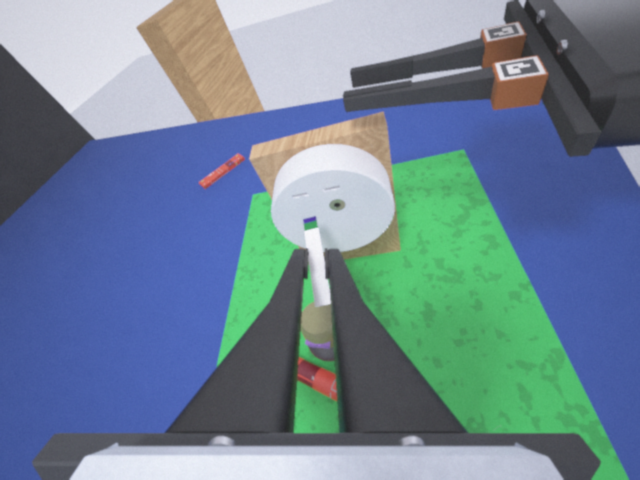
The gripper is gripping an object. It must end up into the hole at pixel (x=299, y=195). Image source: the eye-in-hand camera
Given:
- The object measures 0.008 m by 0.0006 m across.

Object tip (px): (309, 217)
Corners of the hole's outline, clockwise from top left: (292, 195), (306, 192), (307, 194), (293, 198)
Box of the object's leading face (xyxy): [302, 215, 316, 219]
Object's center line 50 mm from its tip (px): (320, 289)
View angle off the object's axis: 44 deg
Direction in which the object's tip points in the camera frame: [-0.13, -0.73, 0.67]
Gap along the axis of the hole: 10.3 mm
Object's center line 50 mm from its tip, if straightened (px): (307, 293)
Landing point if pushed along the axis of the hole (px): (309, 205)
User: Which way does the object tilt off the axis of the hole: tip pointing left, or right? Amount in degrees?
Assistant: Left, 7 deg
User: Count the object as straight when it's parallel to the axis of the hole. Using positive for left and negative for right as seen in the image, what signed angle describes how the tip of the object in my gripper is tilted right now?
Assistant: 7°
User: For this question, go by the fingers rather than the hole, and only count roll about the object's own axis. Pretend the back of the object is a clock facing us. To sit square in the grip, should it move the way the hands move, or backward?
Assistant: It should move the way the hands move, 13°.
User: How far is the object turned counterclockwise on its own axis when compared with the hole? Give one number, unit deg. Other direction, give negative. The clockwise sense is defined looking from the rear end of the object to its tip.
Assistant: -3
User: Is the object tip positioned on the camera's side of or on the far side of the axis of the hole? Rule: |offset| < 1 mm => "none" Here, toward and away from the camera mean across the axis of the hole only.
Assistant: Far side
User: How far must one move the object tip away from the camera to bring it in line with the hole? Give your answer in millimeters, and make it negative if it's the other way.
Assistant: -8.1
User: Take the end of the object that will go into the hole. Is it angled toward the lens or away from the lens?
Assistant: Away from the lens
